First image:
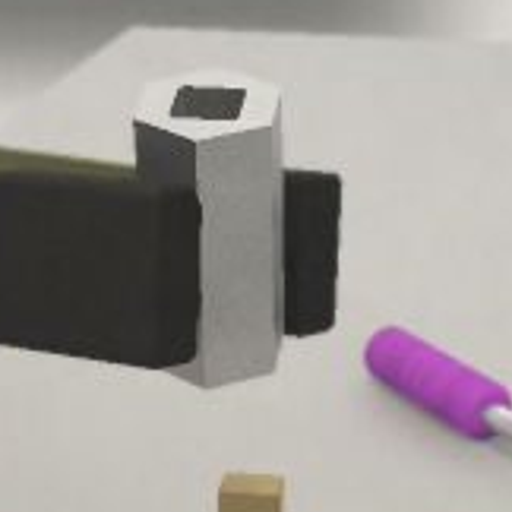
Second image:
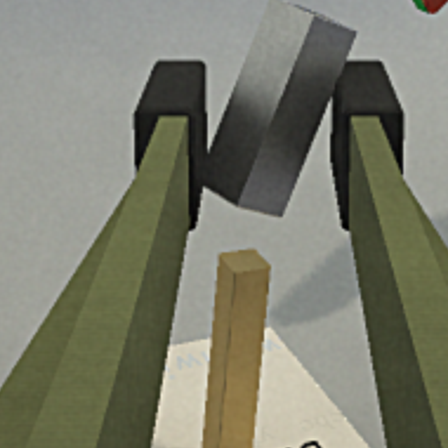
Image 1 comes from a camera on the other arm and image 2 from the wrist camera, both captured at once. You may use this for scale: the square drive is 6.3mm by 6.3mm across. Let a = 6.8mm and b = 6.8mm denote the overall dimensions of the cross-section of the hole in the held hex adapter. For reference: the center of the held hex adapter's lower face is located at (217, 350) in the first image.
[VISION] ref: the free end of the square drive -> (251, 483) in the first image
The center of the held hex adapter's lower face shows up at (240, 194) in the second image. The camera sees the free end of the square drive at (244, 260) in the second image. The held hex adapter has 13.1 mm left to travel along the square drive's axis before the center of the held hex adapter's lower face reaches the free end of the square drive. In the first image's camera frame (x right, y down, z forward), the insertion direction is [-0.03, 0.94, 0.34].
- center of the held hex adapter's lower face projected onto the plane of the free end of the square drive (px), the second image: (233, 277)
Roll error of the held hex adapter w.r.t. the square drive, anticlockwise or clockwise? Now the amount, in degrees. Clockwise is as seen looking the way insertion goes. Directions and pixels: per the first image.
clockwise, 1 degree
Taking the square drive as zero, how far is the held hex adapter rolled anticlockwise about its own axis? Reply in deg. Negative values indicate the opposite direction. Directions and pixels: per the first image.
-1
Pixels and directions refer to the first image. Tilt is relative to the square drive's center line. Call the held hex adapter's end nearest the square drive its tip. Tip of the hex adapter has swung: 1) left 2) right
2
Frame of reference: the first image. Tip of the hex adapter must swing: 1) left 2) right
1
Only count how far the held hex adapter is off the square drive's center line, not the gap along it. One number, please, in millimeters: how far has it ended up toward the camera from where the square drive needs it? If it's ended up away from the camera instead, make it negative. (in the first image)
-4.4 mm
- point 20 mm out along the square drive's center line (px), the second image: (256, 136)
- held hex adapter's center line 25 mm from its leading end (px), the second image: (305, 35)
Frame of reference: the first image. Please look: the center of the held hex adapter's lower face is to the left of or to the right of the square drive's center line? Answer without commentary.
left
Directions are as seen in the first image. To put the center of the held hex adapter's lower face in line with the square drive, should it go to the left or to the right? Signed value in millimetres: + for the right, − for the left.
3.9
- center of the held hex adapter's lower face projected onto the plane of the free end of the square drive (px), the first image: (214, 468)
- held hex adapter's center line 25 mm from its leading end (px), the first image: (209, 135)
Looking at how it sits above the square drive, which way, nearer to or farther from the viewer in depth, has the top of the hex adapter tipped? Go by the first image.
Toward the viewer
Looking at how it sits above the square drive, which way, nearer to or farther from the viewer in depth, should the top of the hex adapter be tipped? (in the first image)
Away from the viewer
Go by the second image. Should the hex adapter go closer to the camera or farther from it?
Farther
